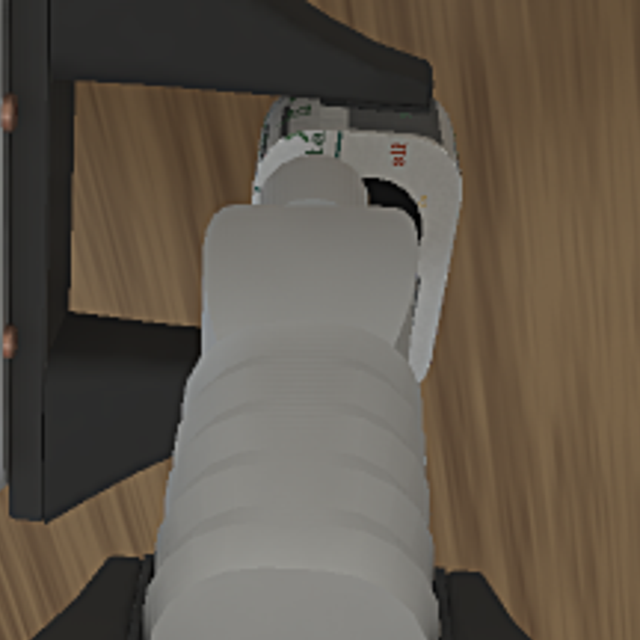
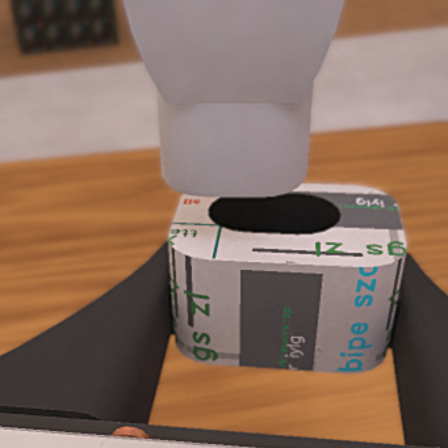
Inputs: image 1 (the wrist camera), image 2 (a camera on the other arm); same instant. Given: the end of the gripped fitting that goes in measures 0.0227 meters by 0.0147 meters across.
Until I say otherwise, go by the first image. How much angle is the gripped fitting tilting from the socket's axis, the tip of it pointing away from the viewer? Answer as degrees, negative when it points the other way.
0
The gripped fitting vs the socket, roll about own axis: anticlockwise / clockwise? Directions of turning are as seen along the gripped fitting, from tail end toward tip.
anticlockwise
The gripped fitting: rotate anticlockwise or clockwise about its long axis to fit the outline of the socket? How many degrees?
4° clockwise
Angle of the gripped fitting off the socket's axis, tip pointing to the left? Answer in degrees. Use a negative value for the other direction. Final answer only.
0
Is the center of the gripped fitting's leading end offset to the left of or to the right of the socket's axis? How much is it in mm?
7.0 mm left
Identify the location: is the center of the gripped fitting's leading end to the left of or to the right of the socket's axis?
left
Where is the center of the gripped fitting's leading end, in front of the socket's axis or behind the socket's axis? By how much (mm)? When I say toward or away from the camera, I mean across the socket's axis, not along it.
7.2 mm in front
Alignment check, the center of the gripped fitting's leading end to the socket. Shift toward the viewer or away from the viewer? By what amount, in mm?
7.2 mm away
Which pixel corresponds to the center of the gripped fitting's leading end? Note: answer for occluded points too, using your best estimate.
(310, 238)
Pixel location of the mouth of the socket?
(362, 260)
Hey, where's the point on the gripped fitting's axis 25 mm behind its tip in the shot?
(306, 316)
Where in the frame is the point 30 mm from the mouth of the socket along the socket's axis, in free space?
(364, 352)
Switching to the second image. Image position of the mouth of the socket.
(273, 212)
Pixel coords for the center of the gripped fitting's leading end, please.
(233, 176)
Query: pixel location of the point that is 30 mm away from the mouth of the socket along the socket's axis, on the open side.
(282, 30)
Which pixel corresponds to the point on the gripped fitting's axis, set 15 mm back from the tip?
(234, 80)
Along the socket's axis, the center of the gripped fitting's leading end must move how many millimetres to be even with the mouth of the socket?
10.2 mm
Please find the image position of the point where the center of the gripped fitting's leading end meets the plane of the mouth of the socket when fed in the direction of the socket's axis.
(233, 232)
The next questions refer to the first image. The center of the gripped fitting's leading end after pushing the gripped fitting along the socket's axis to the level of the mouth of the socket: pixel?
(312, 211)
